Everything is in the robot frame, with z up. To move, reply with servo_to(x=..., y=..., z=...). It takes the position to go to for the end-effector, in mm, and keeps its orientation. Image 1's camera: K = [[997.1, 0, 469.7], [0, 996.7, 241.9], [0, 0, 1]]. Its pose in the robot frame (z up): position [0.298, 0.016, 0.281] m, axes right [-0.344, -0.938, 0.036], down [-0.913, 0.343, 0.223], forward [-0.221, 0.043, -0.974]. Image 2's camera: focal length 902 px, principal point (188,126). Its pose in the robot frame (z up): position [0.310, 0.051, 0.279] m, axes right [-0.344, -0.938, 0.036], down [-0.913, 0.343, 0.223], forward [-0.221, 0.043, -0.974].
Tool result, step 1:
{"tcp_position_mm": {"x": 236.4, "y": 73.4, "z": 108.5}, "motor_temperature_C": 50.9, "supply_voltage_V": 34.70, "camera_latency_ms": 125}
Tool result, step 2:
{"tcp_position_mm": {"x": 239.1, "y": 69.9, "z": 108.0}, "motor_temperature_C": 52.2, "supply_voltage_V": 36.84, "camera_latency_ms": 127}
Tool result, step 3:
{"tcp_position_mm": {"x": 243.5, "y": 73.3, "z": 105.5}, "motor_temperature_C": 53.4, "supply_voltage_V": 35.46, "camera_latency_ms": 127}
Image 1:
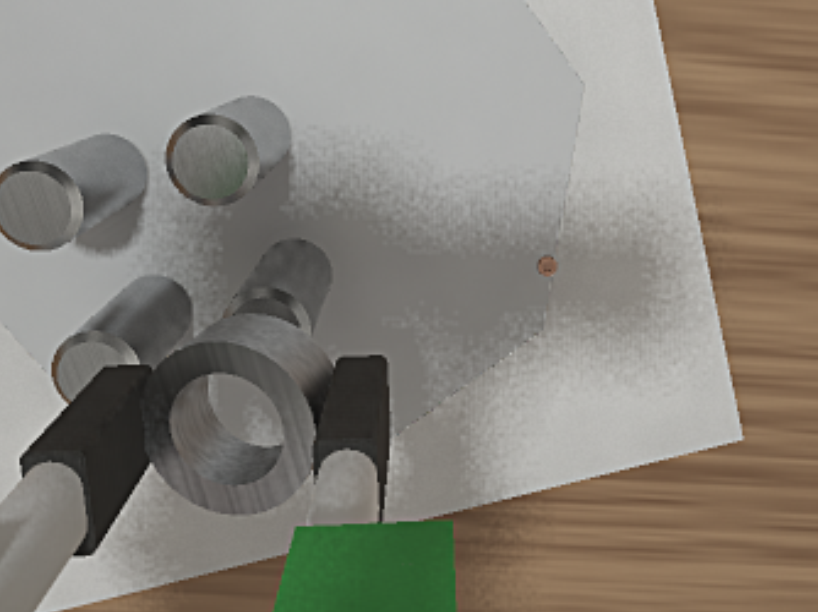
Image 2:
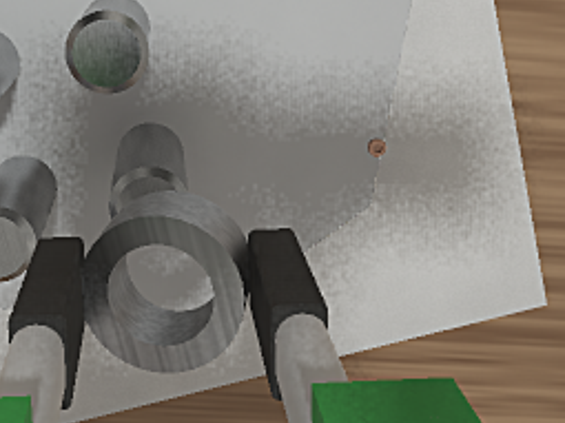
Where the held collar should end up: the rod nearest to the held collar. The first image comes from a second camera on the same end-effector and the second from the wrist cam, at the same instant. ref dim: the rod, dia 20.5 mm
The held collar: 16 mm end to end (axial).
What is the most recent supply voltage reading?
35.46 V
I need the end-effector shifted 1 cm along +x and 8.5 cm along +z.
servo_to(x=253.5, y=73.3, z=190.5)
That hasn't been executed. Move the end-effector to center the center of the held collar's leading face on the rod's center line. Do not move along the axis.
servo_to(x=245.1, y=78.7, z=105.5)
